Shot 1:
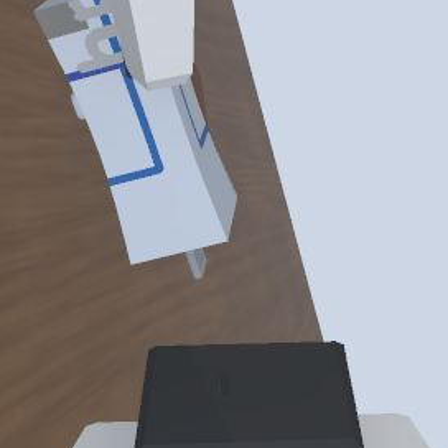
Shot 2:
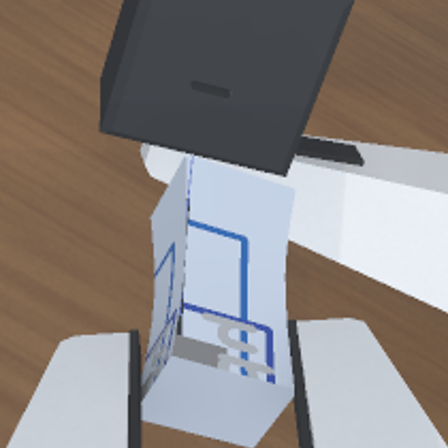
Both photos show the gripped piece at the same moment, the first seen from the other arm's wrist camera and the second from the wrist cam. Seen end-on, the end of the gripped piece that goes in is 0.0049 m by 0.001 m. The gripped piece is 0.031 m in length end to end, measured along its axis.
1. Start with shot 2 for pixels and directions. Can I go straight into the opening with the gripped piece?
Not yet. Tilt the gripped piece's tail end 8° right and 13° toward the camera, pivoting on its tip. Twist it 5° counterclockwise, as seen from its tail end. Move the gripped piece 2.3 mm toward the camera. Then push it straight in.
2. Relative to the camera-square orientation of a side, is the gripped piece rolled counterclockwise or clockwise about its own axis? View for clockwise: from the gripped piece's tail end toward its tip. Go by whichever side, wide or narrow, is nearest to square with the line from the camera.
Clockwise
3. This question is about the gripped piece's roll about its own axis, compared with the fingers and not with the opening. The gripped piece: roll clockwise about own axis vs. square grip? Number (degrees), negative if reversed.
25
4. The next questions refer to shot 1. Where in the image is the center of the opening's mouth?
(224, 384)
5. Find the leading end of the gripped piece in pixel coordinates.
(200, 269)
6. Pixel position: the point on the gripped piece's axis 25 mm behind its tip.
(121, 44)
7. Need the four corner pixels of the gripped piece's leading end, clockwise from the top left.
(199, 261), (207, 259), (202, 278), (194, 280)
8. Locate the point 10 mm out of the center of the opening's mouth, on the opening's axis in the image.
(221, 308)
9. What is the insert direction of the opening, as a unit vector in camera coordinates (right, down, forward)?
[-0.01, 0.88, 0.48]
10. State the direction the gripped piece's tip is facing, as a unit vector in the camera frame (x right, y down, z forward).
[0.26, 0.85, 0.46]
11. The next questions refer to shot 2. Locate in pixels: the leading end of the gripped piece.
(223, 171)
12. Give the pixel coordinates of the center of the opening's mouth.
(210, 89)
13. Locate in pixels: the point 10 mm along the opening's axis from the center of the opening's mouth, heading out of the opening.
(216, 129)
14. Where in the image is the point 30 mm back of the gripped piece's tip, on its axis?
(214, 396)
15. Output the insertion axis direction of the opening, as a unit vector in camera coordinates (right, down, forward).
[-0.10, -0.52, 0.85]
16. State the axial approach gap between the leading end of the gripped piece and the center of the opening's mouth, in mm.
15.4 mm
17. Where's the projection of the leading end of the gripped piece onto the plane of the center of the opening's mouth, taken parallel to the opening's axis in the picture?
(214, 106)
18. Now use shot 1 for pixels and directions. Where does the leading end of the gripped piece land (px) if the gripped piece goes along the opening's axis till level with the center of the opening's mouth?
(206, 390)
